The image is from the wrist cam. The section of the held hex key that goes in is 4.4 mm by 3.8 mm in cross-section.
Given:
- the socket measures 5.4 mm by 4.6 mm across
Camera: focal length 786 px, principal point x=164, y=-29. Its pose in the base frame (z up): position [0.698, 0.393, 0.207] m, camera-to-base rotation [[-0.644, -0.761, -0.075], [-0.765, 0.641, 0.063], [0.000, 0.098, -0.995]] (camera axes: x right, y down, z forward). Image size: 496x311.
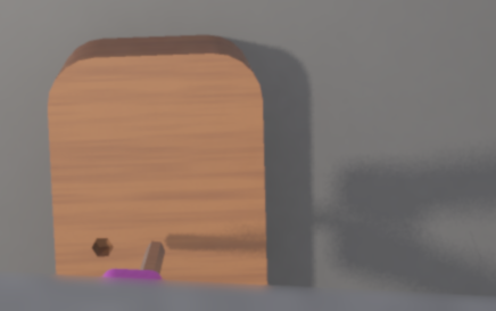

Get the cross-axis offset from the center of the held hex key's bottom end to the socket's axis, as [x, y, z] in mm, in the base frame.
[6.4, 11.5, 0.0]
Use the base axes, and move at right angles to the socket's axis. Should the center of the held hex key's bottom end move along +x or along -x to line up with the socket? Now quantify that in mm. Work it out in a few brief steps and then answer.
Move right ≈ -12.6 mm, along [-0.72, -0.70, 0.00]
Move farther from the camera ≈ 3.8 mm, along [-0.70, 0.72, 0.00]
x: -12.6 × -0.72 + 3.8 × -0.7 = 6.4 mm
Answer: +x, 6.4 mm
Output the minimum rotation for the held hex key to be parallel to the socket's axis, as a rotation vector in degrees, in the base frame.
[-3, -9, 0]
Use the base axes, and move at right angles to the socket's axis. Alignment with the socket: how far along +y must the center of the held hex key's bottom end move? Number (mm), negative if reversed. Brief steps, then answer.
Move right ≈ -12.6 mm, along [-0.72, -0.70, 0.00]
Move farther from the camera ≈ 3.8 mm, along [-0.70, 0.72, 0.00]
y: -12.6 × -0.7 + 3.8 × 0.72 = 11.6 mm
Answer: 11.6
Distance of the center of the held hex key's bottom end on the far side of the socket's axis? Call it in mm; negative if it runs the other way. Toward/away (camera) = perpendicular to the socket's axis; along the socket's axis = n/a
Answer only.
-3.8
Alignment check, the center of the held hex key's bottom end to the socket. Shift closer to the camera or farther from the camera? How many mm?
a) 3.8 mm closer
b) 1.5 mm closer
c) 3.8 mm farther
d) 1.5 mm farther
c
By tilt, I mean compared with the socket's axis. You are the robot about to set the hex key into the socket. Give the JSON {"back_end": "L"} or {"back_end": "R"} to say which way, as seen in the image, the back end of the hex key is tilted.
{"back_end": "L"}
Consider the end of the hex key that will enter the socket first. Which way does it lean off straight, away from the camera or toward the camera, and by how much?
Away from the camera, 8°
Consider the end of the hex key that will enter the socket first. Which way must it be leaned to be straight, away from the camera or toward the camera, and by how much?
Toward the camera, 8°
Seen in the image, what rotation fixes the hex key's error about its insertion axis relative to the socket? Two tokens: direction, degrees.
anticlockwise 6
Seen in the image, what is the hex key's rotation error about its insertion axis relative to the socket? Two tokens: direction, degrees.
clockwise 6
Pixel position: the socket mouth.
x=102, y=247
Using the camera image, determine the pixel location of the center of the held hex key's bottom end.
x=155, y=249
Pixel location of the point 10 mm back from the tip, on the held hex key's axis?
x=152, y=263
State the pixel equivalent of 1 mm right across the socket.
4.2
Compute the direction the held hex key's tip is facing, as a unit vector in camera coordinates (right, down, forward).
[0.07, 0.05, 1.00]
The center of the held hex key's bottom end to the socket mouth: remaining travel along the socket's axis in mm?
6.6 mm
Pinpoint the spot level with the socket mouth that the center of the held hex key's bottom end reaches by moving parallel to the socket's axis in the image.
x=156, y=237
